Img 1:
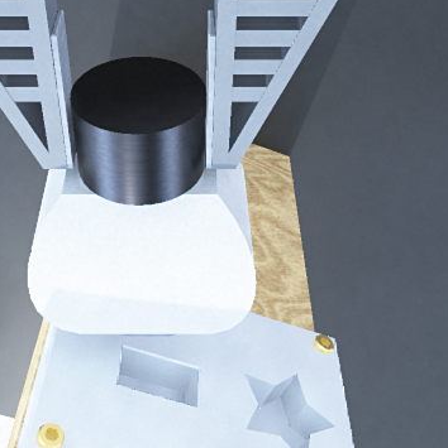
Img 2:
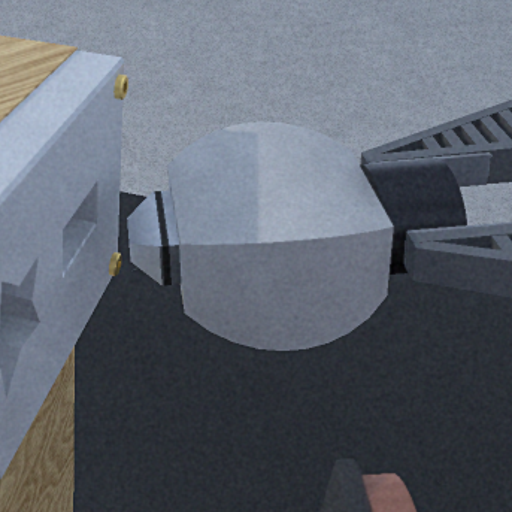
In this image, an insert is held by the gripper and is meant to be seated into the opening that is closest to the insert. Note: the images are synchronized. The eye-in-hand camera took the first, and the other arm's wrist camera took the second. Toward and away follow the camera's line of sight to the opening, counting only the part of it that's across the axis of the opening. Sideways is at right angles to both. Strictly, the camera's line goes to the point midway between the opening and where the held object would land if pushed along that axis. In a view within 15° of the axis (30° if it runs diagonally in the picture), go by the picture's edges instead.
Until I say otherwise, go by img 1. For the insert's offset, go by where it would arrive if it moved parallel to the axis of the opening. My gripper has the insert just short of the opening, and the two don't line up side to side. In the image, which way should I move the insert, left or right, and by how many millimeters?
Right, 8.3 mm

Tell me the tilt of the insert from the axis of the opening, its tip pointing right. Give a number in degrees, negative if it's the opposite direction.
17

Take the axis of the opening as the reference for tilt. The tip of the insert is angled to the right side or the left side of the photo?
It is angled to the right side.

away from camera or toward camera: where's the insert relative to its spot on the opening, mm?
away from camera, 3.3 mm

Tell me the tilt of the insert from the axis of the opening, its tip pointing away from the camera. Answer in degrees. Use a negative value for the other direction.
13

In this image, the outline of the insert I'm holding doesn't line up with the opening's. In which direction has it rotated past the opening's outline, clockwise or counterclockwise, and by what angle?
Counterclockwise, 4°.

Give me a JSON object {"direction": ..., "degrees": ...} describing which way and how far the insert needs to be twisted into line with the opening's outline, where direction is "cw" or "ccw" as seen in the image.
{"direction": "cw", "degrees": 4}
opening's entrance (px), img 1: x=160, y=375
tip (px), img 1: x=149, y=327
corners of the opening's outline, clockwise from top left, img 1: x=123, y=346, x=199, y=368, x=198, y=406, x=117, y=383
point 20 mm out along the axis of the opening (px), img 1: x=187, y=326
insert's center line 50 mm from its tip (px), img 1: x=142, y=185
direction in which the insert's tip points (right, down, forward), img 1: [0.00, 0.78, 0.62]
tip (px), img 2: x=128, y=239
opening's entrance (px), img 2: x=81, y=226
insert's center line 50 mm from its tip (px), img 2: x=339, y=221
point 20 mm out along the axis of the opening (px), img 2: x=164, y=245
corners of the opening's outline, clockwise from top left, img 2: x=97, y=181, x=96, y=223, x=63, y=274, x=63, y=230
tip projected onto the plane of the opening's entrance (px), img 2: x=91, y=231
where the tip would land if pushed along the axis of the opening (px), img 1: x=137, y=350

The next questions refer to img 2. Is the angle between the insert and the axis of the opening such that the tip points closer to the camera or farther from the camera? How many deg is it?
closer, 13 degrees

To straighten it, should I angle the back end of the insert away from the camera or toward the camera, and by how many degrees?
Toward the camera, 13 degrees

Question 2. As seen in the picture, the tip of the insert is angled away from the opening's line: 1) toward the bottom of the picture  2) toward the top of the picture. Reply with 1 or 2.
1

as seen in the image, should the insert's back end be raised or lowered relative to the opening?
it should be lowered.
